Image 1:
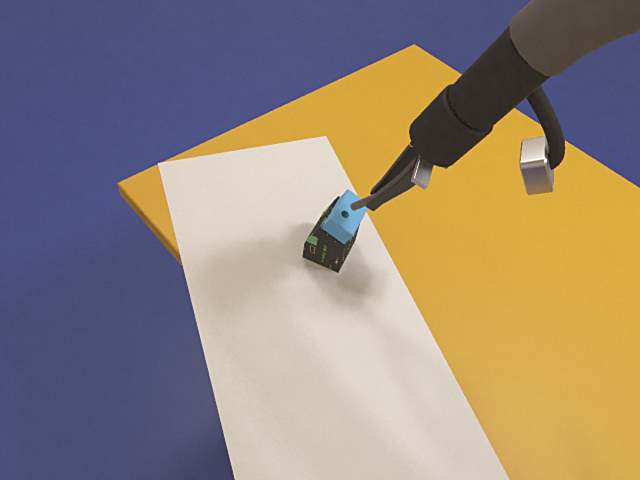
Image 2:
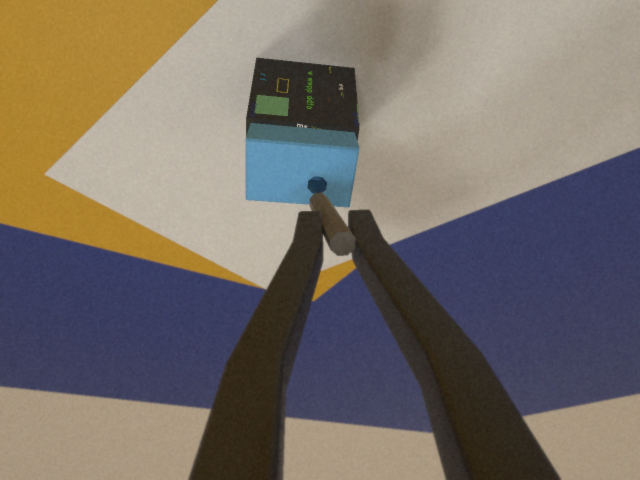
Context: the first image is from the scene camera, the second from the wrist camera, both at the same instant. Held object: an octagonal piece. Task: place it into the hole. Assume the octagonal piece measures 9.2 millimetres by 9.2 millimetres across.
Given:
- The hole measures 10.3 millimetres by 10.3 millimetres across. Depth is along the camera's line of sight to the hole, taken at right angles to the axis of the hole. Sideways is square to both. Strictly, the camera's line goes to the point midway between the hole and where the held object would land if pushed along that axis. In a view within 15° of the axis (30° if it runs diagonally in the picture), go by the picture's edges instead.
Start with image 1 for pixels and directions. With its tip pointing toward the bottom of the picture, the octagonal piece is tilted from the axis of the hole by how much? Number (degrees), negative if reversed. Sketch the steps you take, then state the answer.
Tip at (353, 206)
20 mm back along its center line: (364, 202)
If it were straight, that would be at (361, 198)
The difference has a component of 4.4 px toward the bottom of the picture
At about 0.86 px/mm, that's 4.4 / 0.86 = 5.1 mm
Its back end leans asin(5.1 / 20) = 15° that way, so its tip points toward the top of the picture
Answer: -15
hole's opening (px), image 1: (345, 214)
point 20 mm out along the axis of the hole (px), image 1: (352, 206)
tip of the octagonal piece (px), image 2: (318, 202)
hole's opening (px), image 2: (317, 185)
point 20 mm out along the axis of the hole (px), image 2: (318, 203)
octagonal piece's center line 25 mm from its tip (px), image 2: (327, 217)
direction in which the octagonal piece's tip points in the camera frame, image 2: [-0.15, -0.35, 0.92]
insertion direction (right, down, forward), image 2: [-0.04, -0.56, 0.83]
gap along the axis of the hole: 19.8 mm
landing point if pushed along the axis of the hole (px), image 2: (317, 184)
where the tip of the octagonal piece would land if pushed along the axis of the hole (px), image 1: (345, 214)
